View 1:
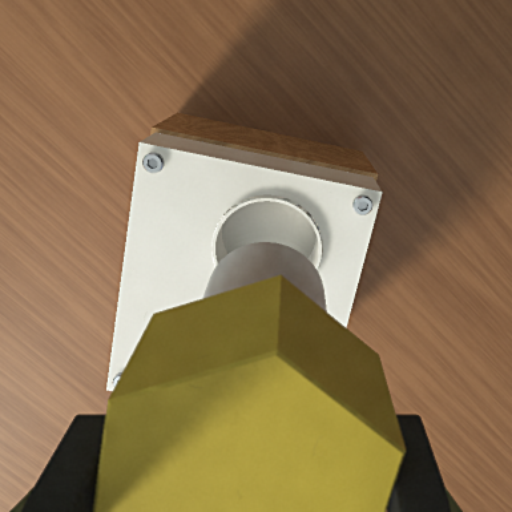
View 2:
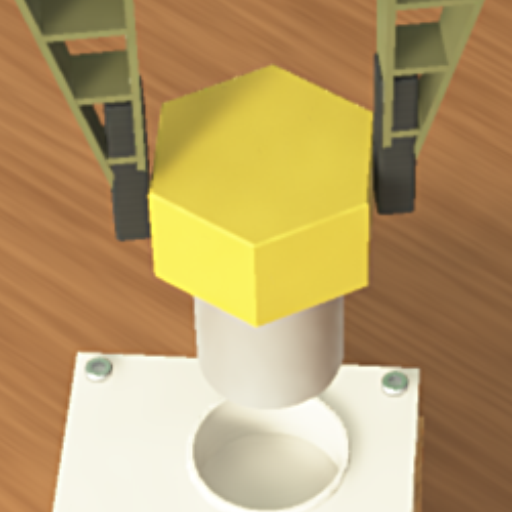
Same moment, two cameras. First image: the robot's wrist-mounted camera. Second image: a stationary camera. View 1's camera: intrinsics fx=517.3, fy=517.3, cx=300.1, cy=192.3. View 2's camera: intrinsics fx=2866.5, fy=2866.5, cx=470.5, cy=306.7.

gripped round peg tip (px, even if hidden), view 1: (266, 293)
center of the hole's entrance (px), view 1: (267, 250)
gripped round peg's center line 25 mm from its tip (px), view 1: (260, 344)
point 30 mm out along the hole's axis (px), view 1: (262, 291)
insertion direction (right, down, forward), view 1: [-0.02, -0.27, 0.96]
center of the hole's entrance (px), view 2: (268, 449)
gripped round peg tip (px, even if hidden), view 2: (270, 358)
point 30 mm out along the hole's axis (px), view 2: (265, 367)
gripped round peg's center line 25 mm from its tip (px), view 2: (268, 284)
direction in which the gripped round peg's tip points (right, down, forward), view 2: [-0.03, 0.64, 0.77]
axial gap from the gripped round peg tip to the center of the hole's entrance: 32.5 mm
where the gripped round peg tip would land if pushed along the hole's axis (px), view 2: (273, 446)
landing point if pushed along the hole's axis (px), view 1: (270, 249)
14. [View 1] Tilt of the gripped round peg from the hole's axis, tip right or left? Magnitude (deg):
0.1 degrees right
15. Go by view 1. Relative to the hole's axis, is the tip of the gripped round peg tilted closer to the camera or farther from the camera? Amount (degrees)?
0.0 degrees
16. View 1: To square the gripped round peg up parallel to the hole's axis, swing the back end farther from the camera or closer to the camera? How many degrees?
0.0 degrees
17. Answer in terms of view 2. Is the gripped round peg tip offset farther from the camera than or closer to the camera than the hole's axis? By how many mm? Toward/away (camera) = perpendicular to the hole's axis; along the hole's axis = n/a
0.6 mm farther
